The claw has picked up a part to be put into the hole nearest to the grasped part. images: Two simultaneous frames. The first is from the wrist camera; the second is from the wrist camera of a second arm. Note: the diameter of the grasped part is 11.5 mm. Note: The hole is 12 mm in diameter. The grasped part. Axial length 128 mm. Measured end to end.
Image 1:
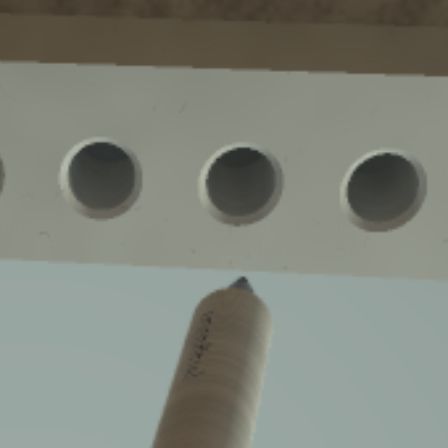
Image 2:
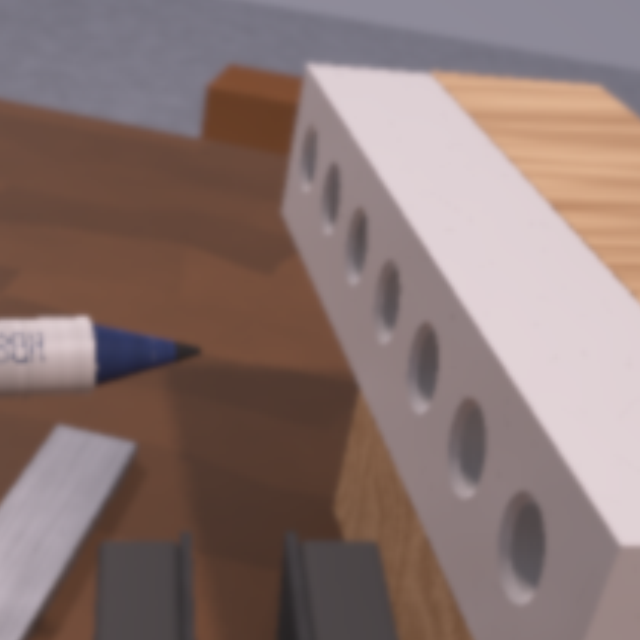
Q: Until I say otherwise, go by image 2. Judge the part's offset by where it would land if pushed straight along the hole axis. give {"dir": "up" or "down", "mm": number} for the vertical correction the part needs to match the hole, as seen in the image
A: {"dir": "down", "mm": 0.9}

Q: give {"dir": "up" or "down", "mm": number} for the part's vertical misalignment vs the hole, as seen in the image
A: {"dir": "up", "mm": 0.9}

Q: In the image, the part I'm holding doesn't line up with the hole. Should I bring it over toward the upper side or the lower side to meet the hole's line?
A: lower

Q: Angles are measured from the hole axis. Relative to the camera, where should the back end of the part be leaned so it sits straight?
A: Away from the camera

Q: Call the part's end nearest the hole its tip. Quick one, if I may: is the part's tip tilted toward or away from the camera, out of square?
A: Away

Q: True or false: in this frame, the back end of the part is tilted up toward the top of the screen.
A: False

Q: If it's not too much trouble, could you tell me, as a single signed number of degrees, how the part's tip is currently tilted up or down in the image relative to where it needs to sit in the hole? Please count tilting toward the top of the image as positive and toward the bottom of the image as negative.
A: +5.3°
